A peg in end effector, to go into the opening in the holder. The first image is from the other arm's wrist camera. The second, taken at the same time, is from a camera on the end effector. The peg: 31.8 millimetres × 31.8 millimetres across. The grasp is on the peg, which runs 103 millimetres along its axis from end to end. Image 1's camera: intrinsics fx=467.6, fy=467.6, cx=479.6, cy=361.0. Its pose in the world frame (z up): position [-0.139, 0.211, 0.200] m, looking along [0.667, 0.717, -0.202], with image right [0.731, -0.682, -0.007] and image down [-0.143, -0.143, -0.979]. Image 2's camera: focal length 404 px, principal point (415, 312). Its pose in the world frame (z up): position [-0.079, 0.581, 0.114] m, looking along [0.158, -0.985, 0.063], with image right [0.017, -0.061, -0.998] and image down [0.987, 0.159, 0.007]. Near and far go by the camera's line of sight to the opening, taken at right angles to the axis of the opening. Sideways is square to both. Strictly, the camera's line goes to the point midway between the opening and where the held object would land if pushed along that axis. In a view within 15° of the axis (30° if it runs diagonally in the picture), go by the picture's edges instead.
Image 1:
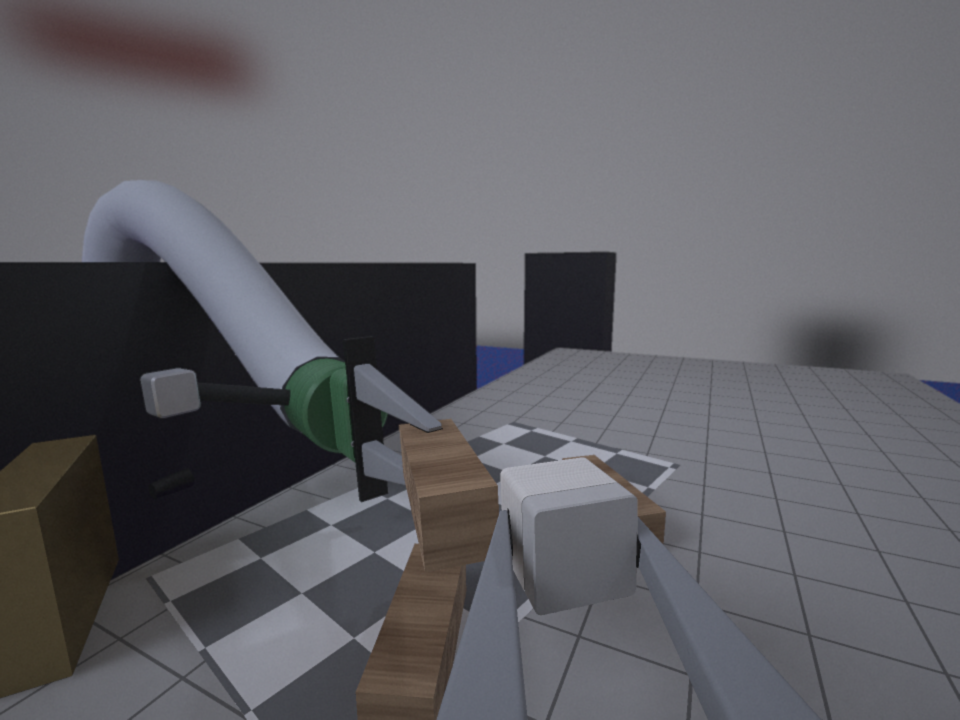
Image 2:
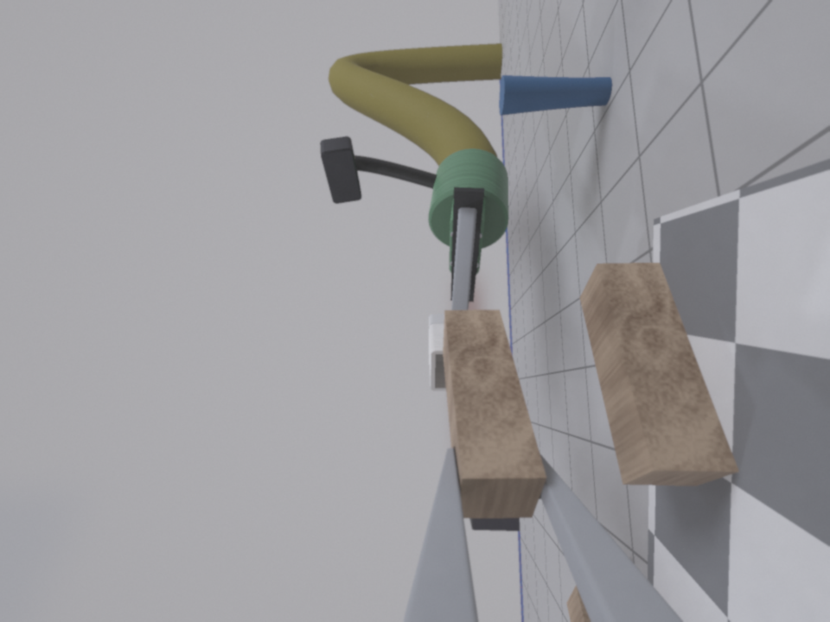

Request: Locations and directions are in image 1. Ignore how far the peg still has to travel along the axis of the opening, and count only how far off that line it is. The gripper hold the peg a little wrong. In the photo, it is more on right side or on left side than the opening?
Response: Left side
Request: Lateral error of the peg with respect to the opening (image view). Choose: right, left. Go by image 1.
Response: Left
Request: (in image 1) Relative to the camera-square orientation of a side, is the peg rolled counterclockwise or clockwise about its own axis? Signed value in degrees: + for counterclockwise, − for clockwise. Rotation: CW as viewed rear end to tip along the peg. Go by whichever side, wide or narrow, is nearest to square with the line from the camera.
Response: 17.3
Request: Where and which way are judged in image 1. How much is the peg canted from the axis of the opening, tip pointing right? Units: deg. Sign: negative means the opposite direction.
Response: 0.4
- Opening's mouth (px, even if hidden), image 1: (545, 505)
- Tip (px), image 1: (461, 528)
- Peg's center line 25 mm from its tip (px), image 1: (450, 501)
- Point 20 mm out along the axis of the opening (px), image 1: (529, 486)
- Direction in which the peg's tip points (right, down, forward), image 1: [0.24, 0.14, -0.96]
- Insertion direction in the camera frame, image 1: [0.24, 0.15, -0.96]
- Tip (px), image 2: (470, 330)
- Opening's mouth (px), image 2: (459, 371)
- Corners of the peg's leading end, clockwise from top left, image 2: (444, 310), (499, 309), (493, 349), (442, 350)
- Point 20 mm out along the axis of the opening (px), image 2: (462, 395)
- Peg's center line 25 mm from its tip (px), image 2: (475, 360)
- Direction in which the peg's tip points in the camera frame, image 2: [-0.01, -0.62, 0.79]
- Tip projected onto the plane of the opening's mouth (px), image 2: (469, 330)
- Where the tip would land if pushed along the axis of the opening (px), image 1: (461, 529)
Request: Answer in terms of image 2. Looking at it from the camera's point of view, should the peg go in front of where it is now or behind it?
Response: behind
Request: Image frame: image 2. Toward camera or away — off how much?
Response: 34.8 mm toward the camera.
